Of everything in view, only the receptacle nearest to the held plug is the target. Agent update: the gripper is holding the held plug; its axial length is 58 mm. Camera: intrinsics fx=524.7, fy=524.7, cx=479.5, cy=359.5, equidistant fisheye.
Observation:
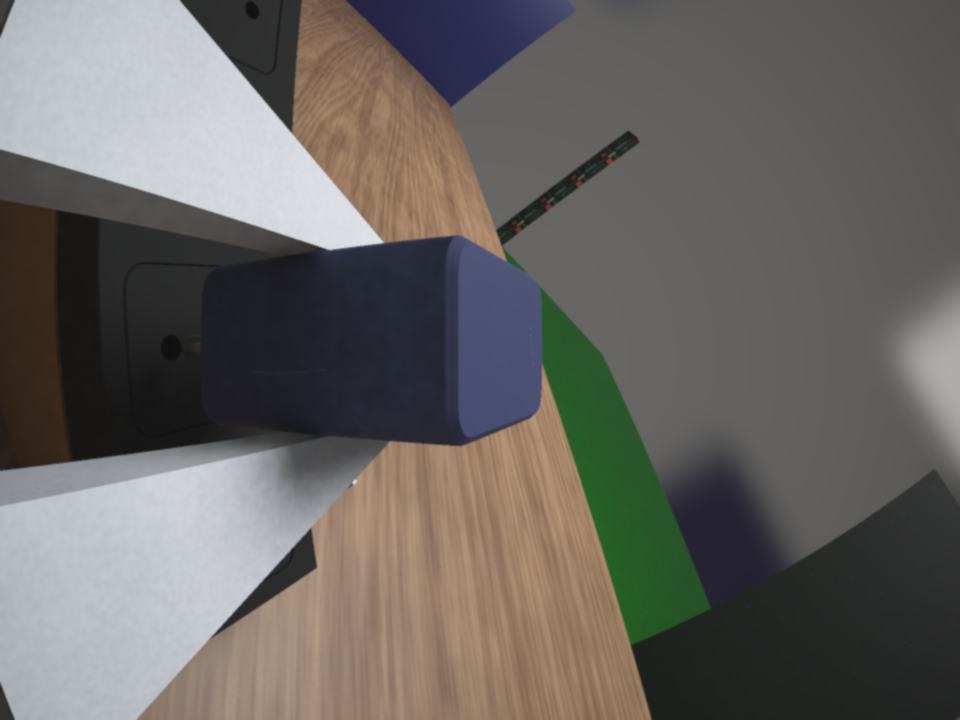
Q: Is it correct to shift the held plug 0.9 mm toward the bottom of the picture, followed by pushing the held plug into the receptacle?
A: Not yet. That move goes the wrong way. Turn the held plug 5.5° anticlockwise, as seen from its rear end. Shift the held plug 0.9 mm toward the top of the picture. Then slide it straight in.
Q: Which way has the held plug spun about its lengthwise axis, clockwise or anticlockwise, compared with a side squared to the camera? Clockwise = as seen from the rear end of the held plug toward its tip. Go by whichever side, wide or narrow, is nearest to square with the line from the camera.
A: clockwise
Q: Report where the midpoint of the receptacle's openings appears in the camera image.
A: [207, 344]
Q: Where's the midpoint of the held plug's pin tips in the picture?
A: [226, 348]
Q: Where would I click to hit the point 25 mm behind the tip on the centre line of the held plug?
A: [324, 346]
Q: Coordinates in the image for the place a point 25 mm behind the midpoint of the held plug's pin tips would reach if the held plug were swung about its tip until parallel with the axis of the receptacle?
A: [324, 346]
